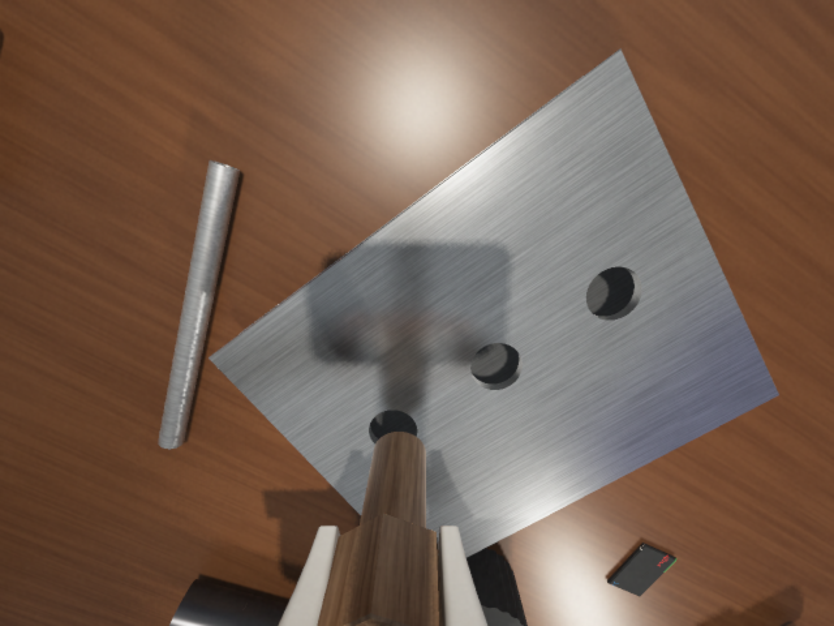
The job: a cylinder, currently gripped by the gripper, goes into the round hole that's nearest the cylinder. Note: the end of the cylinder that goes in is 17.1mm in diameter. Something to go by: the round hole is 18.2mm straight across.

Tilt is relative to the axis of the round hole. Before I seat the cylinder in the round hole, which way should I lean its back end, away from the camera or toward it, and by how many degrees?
Toward the camera, by 3 degrees.
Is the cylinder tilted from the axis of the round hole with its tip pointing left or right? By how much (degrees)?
1° right
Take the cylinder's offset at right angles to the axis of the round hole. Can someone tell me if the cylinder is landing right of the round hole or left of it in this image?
It's landing right of it.
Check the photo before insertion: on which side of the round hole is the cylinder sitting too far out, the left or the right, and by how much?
The right, 2.9 mm
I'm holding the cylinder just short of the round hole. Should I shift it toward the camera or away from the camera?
I should shift it away from the camera.
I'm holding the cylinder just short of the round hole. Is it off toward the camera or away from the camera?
It's off toward the camera.
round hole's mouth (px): (393, 431)
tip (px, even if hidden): (400, 450)
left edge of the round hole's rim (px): (368, 429)
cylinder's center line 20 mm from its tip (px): (395, 500)
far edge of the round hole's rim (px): (391, 451)
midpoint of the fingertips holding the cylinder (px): (389, 535)
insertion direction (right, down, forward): [0.00, -0.31, 0.95]
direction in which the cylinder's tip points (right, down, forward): [0.02, -0.36, 0.93]
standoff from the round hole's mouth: 16.5 mm
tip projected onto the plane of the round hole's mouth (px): (401, 421)
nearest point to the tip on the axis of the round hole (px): (390, 460)
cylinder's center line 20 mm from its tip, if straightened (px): (397, 497)
